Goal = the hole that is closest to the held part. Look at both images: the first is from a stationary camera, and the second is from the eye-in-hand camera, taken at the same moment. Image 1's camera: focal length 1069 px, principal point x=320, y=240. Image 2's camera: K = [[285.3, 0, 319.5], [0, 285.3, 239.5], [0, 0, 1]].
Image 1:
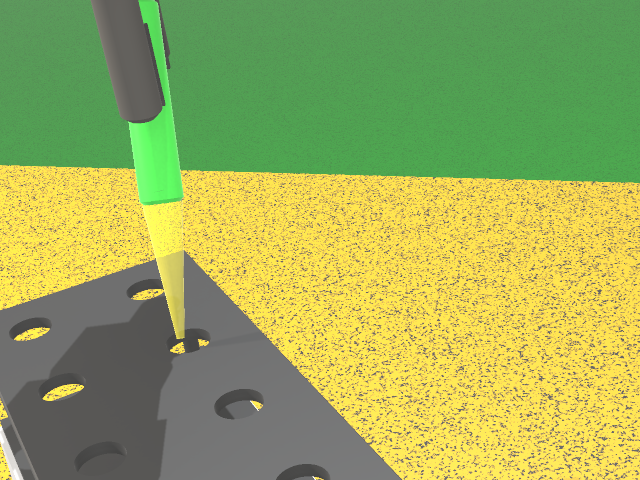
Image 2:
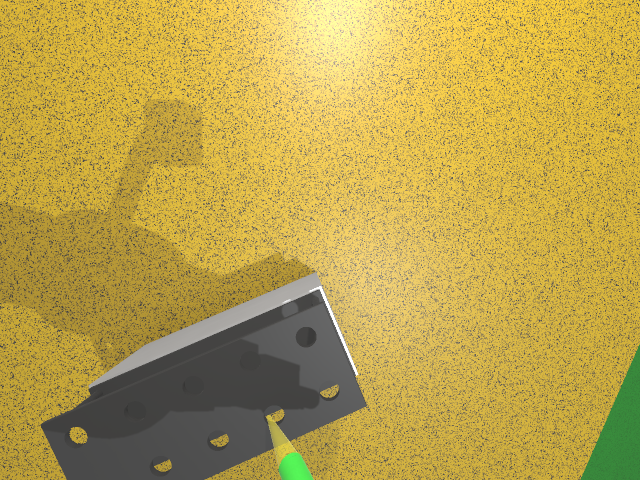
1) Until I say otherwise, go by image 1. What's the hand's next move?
Swing the held part's tail end 4.3° to the left and 22.1° toward the viewer, pivoting on its tip. Shift the held part 1.8 mm to the right and 2.6 mm away from the viewer. Then guide it straight in.
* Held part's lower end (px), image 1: x=180, y=338
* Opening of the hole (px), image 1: x=188, y=340
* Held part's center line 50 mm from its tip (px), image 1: x=155, y=150
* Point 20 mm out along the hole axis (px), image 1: x=174, y=276
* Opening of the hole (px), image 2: x=274, y=415
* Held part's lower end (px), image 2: x=268, y=416
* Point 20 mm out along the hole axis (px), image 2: x=270, y=440
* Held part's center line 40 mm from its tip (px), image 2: x=293, y=470
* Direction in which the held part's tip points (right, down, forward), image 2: [-0.44, -0.04, 0.90]
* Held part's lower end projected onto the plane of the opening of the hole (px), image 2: x=269, y=413
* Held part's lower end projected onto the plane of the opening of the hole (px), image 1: x=182, y=347
